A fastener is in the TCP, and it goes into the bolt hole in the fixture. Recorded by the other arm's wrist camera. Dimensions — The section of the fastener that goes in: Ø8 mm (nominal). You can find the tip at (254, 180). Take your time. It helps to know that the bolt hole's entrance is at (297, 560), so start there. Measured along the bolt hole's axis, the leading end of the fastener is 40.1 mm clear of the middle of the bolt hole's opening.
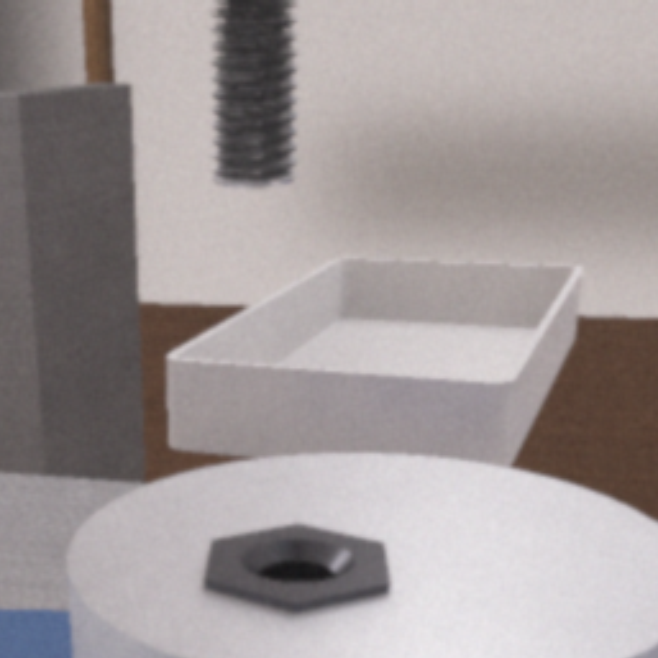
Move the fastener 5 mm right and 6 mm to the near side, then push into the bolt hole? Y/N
No. That move goes the wrong way. Swing the fastener's top 5° to the far side, pivoting on its tip. Move the fastener 5 mm right and 6 mm to the far side. Then slide it straight in.
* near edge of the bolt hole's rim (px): (297, 575)
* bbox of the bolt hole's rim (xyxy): [257, 545, 336, 575]
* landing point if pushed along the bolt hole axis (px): (251, 581)
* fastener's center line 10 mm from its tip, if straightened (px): (255, 59)
